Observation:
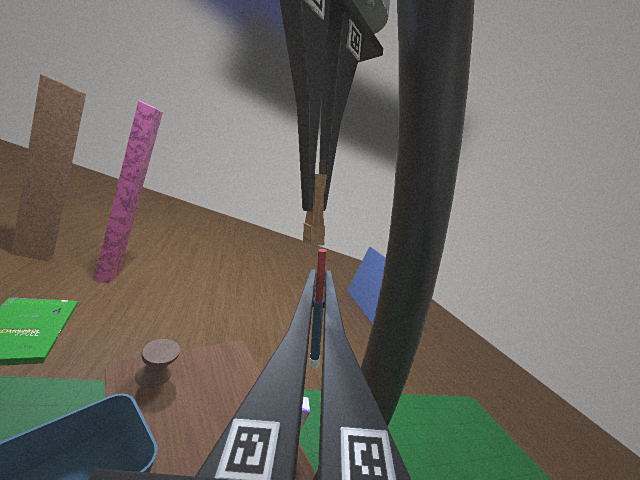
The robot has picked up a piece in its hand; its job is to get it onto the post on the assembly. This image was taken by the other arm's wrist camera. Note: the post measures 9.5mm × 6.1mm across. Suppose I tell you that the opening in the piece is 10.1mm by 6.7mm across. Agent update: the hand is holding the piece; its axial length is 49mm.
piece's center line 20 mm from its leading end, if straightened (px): x=315, y=216
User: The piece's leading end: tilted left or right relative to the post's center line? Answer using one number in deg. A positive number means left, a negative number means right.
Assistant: -0.9
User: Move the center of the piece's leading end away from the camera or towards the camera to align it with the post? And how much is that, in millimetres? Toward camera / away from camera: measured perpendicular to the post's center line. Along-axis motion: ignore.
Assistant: Can't tell exactly from this view: somewhere between 5 mm towards and 9 mm away. A closer look or another angle would help.
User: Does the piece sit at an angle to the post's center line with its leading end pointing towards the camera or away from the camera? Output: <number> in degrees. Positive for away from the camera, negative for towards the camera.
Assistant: 1.8
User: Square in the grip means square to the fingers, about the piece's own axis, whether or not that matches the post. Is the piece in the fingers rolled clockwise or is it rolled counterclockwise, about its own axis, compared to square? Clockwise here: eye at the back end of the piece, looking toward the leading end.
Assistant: clockwise
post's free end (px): x=322, y=250
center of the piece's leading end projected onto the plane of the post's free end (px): x=312, y=250
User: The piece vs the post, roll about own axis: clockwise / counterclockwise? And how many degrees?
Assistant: 26.6 deg counterclockwise
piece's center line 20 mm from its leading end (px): x=314, y=216
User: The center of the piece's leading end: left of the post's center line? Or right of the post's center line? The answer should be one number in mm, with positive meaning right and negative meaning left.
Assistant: -7
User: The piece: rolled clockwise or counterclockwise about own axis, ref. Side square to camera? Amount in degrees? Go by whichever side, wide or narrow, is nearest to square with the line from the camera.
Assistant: 23.7 deg counterclockwise
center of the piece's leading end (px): x=313, y=243
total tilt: 2.0 deg
